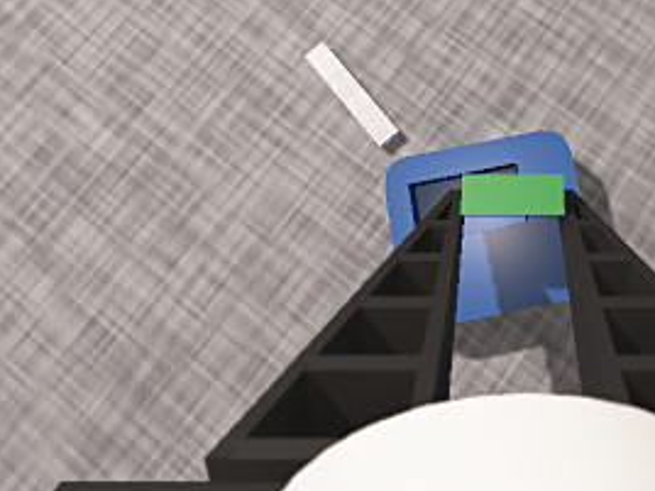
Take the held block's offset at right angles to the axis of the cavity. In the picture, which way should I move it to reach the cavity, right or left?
left
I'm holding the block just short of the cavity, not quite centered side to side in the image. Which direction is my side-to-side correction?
Leftward.
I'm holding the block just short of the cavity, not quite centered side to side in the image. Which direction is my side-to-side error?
Rightward.
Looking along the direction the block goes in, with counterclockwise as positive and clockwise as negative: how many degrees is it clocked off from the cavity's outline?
-11.1°
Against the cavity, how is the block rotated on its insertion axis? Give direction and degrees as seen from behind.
Clockwise 11.1°
